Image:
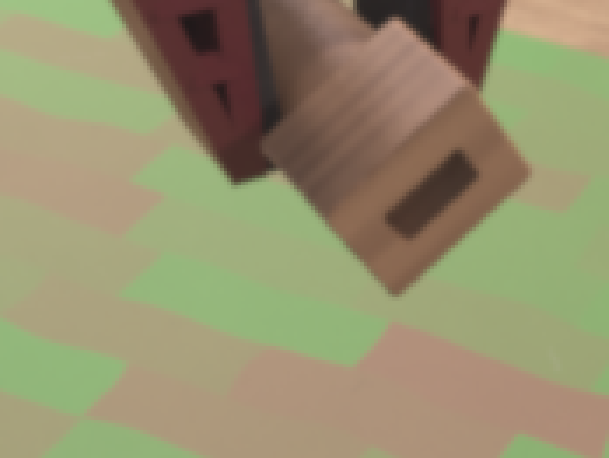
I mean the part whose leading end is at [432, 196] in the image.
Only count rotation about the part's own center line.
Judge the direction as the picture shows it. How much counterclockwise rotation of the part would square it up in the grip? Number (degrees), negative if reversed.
-29
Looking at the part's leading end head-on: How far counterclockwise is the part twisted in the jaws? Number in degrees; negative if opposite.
29
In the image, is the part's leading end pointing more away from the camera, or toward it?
Toward
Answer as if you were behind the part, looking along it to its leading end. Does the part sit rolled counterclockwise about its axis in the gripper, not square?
No
